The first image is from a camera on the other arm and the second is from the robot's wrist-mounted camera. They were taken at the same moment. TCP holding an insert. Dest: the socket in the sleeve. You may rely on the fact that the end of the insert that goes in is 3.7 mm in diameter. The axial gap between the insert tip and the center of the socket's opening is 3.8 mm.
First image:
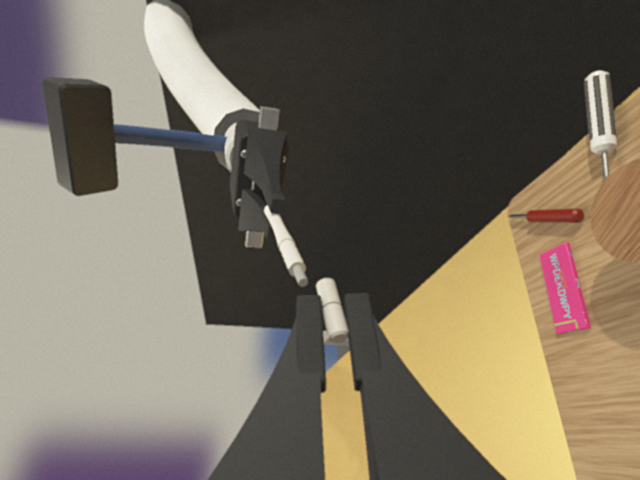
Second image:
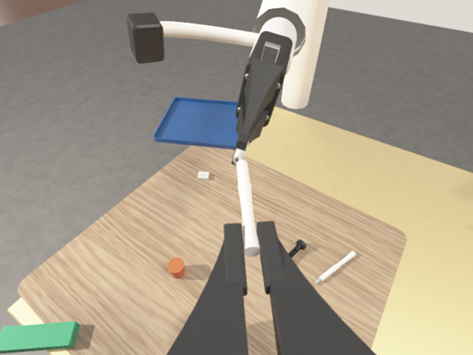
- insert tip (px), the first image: (303, 282)
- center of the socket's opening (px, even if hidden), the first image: (325, 284)
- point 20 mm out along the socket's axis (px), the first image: (316, 249)
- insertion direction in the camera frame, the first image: [0.18, 0.65, -0.74]
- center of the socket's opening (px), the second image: (237, 160)
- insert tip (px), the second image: (241, 155)
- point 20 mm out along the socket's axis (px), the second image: (231, 179)
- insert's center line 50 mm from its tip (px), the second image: (247, 210)
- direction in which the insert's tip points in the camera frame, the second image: [-0.05, -0.62, 0.78]
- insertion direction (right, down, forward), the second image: [0.21, -0.64, 0.74]
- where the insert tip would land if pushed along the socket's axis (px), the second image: (242, 152)
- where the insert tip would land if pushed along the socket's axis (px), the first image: (304, 289)
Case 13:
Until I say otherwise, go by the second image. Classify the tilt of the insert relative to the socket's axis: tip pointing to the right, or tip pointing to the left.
left
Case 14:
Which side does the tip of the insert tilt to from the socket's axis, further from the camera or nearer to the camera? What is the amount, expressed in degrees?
further, 7 deg
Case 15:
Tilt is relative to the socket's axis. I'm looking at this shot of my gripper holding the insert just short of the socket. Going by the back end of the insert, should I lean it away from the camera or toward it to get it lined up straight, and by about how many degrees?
Away from the camera, 7°
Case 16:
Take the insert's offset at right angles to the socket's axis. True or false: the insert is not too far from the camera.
True
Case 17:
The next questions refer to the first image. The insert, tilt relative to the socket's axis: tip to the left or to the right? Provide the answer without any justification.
right
